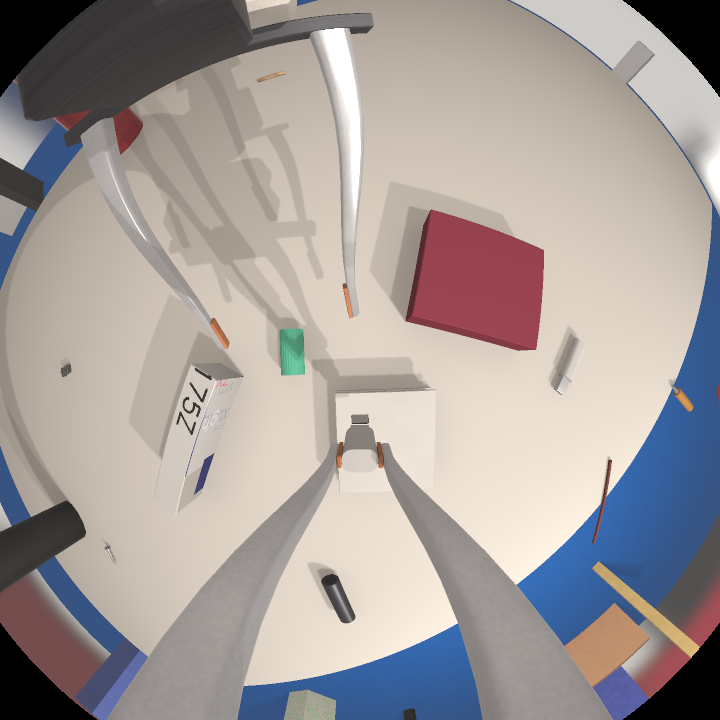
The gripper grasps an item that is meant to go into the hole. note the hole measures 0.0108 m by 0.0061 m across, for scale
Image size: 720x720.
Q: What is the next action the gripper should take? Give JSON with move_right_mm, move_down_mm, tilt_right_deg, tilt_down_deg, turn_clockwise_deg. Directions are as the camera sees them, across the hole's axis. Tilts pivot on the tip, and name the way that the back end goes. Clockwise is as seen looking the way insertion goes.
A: {"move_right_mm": 0.0, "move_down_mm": 0.4, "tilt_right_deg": 0, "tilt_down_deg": 0, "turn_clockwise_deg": 0}
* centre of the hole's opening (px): (360, 419)
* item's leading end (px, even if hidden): (359, 429)
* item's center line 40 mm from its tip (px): (359, 454)
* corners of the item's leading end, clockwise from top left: (351, 425), (368, 424), (368, 433), (351, 433)
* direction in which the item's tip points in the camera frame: [0.00, 0.00, 1.00]

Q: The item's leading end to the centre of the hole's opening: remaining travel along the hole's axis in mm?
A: Unclear when looking along the axis: about 13 to 32 mm. A side view would settle it.
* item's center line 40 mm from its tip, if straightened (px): (359, 454)
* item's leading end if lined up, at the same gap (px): (359, 429)
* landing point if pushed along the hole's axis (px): (360, 418)
